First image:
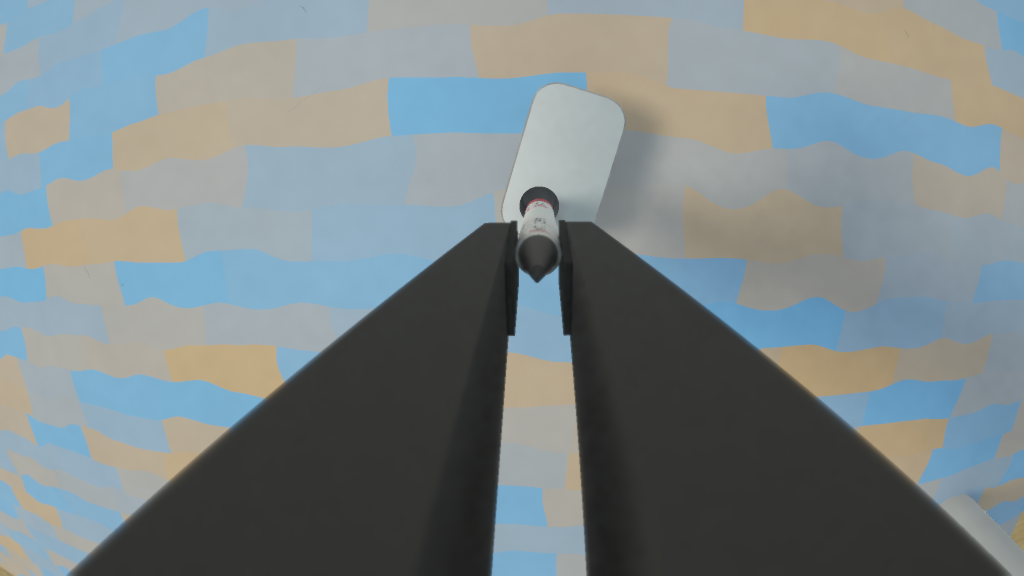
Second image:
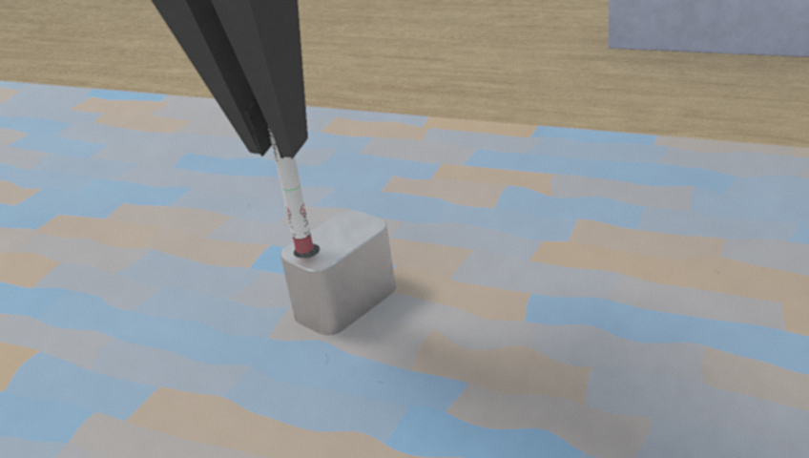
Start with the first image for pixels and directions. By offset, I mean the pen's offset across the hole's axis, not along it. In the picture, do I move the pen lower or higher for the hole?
Move it higher in the picture.
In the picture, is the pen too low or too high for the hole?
It's too low in the picture.
